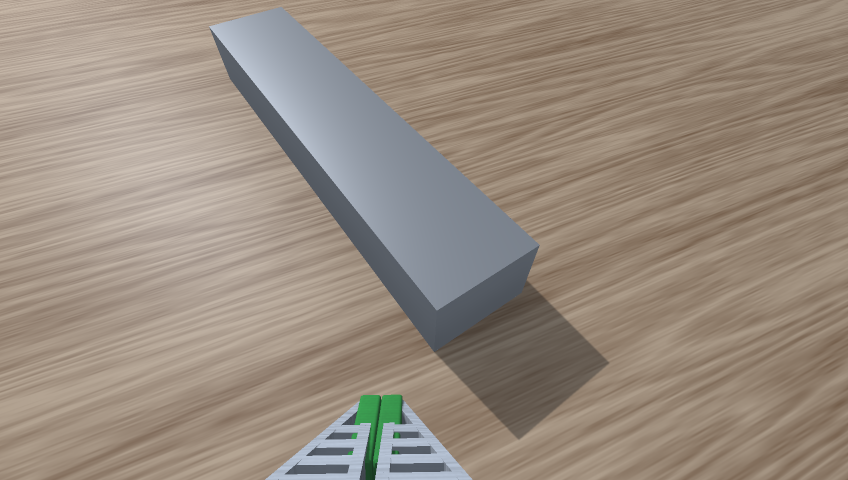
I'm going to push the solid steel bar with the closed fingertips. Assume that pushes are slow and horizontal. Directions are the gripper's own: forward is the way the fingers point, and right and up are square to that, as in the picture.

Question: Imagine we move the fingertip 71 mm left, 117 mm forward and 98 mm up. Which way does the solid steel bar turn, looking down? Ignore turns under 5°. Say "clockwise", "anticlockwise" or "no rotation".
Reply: no rotation

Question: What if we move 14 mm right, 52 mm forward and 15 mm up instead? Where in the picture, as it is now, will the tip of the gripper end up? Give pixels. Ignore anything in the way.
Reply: (430, 295)
